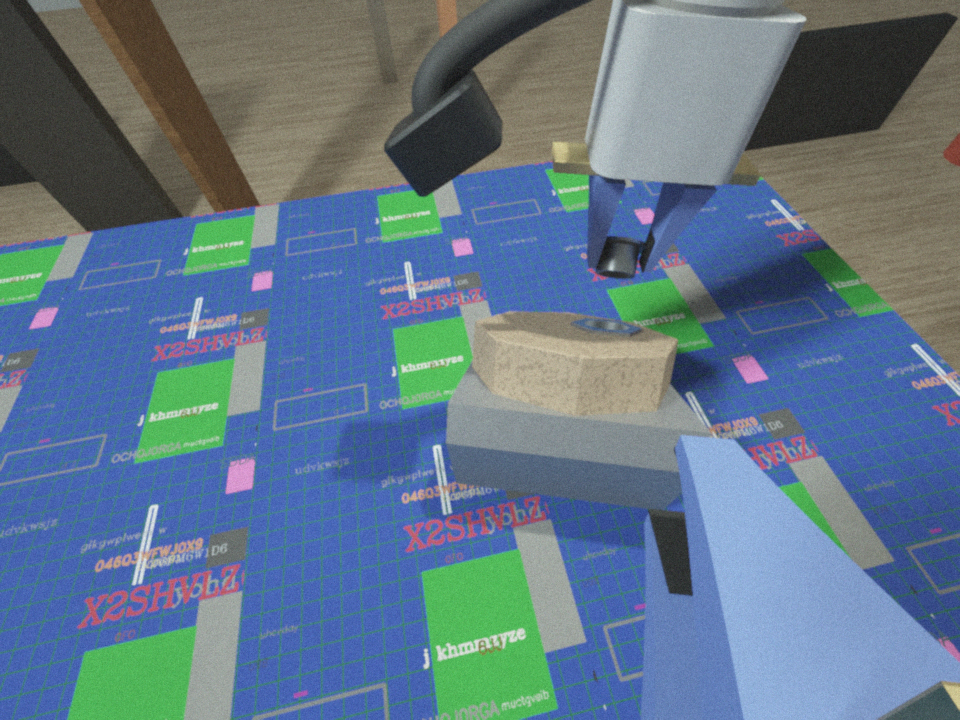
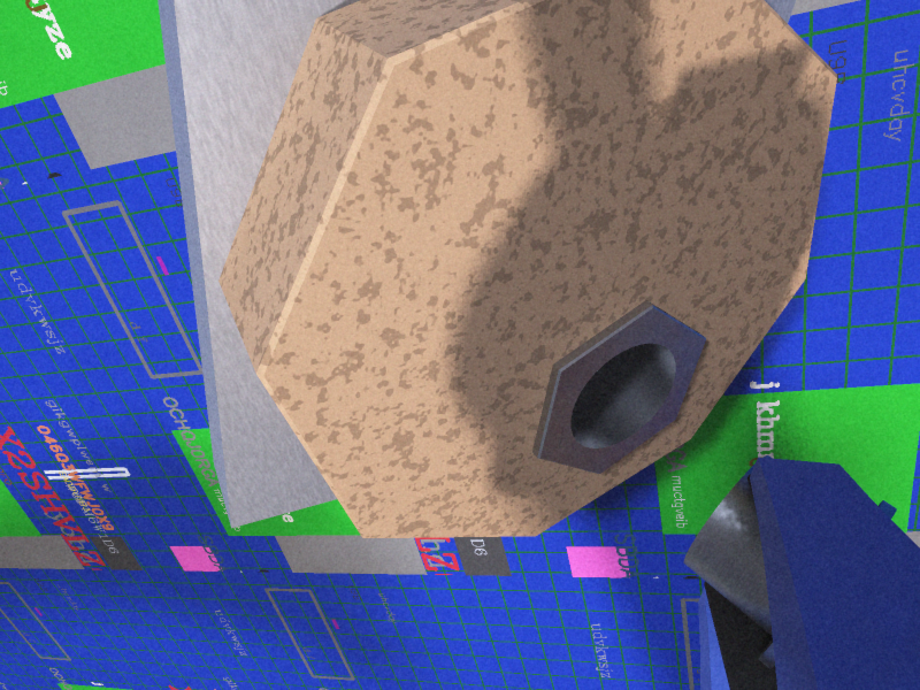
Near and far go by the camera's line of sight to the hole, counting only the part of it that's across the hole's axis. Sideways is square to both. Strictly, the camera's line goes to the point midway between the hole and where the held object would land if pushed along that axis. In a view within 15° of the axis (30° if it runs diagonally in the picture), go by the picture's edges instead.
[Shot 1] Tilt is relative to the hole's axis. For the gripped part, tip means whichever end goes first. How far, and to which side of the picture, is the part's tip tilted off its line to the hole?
2° to the left
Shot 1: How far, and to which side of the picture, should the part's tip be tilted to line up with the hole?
2° to the right
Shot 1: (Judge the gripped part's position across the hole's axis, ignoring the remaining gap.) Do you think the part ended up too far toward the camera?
Yes
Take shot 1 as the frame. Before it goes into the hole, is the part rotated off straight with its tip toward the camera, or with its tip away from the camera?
It's rotated with its tip toward the camera.
